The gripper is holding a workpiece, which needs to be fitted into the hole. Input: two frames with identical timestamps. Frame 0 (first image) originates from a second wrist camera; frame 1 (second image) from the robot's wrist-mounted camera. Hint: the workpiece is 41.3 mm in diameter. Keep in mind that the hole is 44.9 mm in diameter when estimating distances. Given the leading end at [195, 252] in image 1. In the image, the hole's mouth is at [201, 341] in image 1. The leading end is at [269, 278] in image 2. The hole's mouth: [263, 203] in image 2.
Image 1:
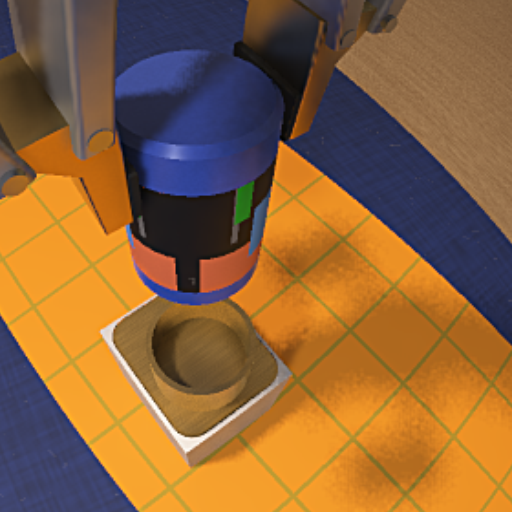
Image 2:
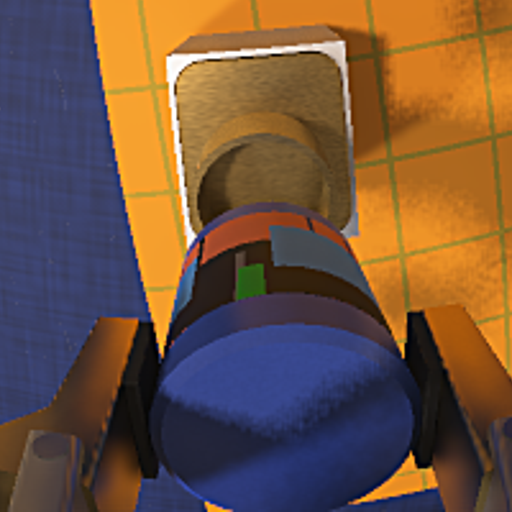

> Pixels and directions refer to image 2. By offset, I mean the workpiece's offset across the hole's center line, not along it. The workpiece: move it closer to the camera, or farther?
Farther

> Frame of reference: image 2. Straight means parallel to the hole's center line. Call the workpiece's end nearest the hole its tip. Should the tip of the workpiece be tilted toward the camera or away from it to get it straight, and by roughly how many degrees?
Toward the camera, 2°

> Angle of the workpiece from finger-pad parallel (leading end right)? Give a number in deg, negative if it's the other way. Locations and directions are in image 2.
-2

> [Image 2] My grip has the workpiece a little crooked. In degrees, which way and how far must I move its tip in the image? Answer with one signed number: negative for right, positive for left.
-2°
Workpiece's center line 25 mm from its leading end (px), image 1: [194, 202]
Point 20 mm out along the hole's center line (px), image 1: [200, 324]
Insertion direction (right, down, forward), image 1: [0.05, 0.49, 0.87]
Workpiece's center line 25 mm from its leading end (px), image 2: [275, 326]
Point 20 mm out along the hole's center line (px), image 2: [263, 225]
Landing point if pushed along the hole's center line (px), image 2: [268, 189]
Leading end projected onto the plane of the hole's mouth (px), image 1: [197, 330]
